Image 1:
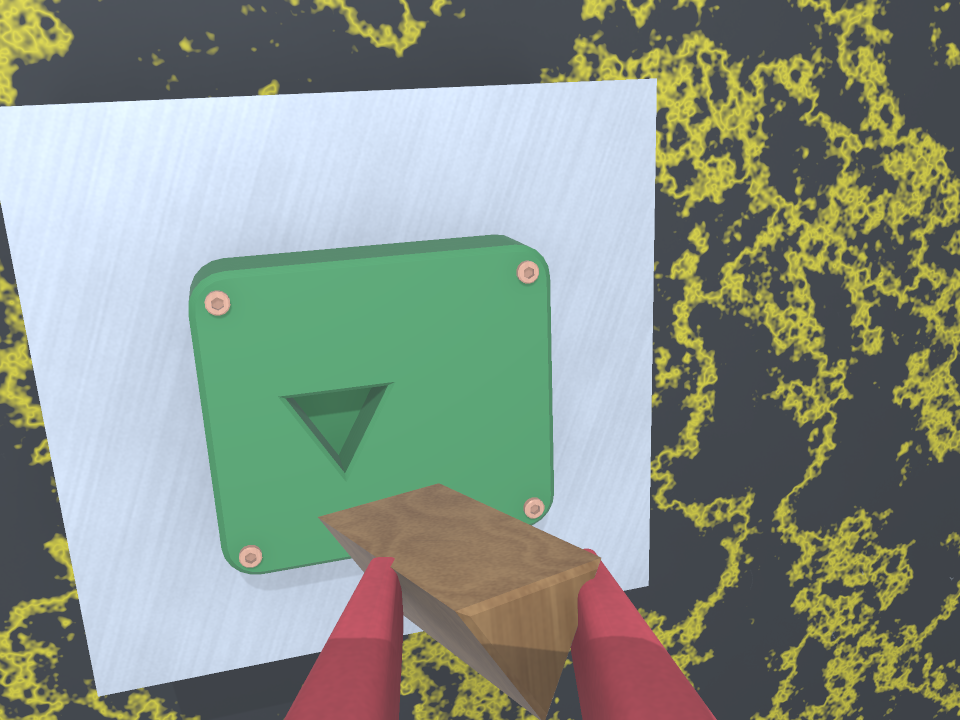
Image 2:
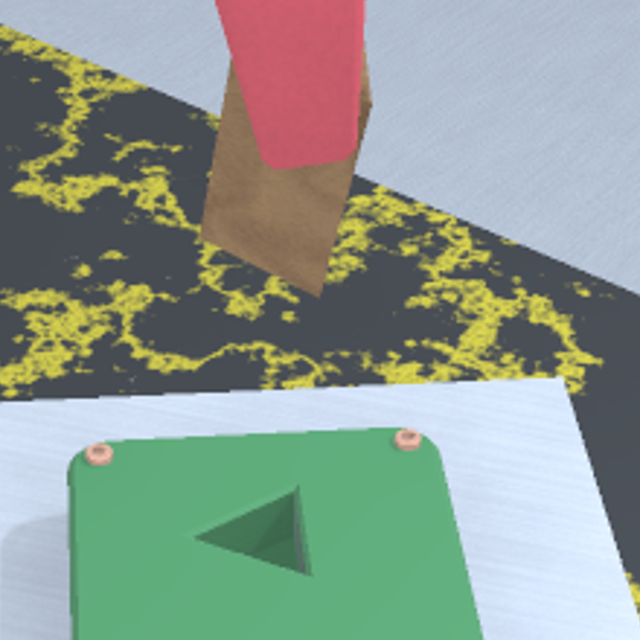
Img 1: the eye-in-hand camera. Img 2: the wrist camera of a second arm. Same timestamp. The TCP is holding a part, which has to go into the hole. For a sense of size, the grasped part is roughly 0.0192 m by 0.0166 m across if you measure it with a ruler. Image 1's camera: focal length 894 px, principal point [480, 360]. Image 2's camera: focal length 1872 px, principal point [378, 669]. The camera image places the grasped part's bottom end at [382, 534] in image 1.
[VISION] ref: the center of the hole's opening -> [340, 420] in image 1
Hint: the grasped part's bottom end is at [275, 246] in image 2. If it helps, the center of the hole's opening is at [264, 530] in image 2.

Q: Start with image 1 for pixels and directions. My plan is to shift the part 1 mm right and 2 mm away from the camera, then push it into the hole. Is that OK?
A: No. Tilt the part's tail end 17° left and 3° away from the camera, pivoting on its tip. Then make that move, and guide it straight in.
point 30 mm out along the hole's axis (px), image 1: [364, 479]
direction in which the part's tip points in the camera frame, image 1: [-0.53, -0.11, 0.84]
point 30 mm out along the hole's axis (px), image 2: [264, 383]
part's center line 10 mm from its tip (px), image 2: [286, 198]
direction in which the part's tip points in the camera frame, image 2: [-0.20, 0.47, 0.86]
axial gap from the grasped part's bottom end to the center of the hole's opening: 54 mm
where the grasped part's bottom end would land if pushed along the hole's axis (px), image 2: [274, 525]
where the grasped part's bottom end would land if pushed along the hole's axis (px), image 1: [334, 413]

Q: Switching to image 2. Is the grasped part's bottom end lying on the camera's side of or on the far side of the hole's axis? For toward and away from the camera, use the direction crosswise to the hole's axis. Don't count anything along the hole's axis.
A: far side
